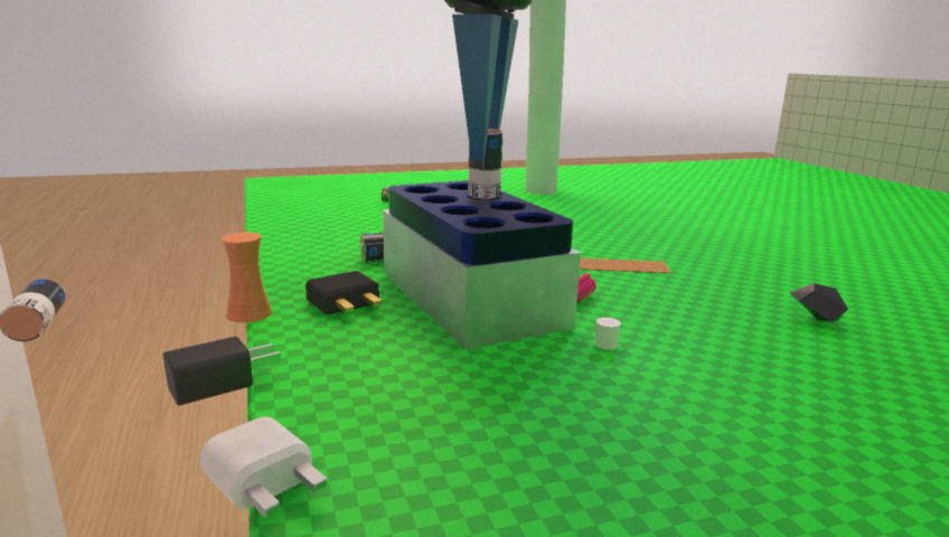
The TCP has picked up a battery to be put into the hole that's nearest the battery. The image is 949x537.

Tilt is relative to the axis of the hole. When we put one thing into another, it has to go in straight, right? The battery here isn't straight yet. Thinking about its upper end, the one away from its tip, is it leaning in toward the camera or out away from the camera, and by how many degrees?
In toward the camera, 3 degrees.
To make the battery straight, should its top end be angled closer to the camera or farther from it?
It should be angled farther from the camera.
